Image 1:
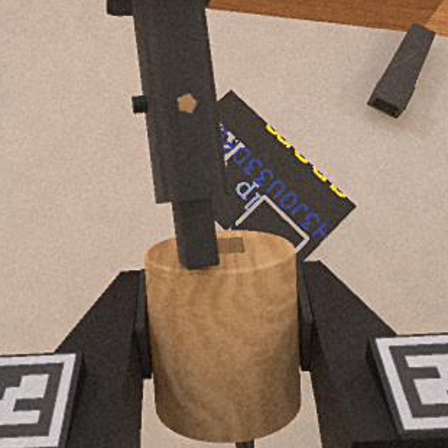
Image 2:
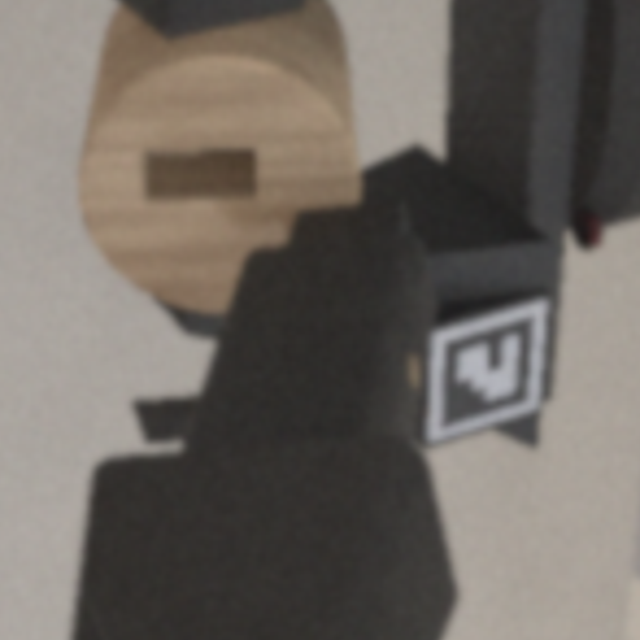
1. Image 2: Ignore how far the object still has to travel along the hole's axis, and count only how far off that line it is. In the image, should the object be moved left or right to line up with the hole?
Left

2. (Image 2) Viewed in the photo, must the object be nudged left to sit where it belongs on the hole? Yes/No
Yes

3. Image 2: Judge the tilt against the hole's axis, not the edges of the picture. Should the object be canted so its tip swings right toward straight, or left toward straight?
Left

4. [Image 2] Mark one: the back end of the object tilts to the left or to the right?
left

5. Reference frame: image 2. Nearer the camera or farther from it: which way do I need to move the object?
Nearer the camera.

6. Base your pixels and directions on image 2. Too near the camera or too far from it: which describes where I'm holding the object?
Too far from it.

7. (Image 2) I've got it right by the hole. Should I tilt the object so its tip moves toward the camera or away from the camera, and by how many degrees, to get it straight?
Tip away from the camera, 4°

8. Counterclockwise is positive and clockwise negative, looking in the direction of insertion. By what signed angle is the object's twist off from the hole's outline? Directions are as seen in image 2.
+11°

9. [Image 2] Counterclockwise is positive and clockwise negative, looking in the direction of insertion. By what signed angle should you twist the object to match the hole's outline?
-11°
